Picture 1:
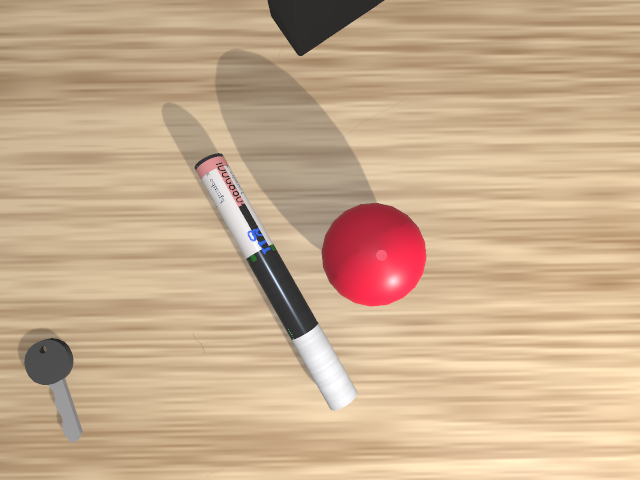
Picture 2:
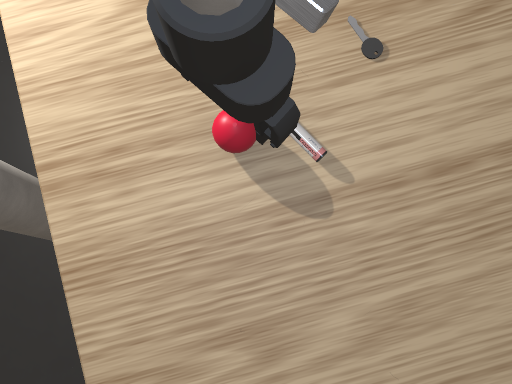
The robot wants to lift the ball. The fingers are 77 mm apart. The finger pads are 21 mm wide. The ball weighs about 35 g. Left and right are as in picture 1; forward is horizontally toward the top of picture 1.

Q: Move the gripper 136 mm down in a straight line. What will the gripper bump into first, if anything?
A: Nothing
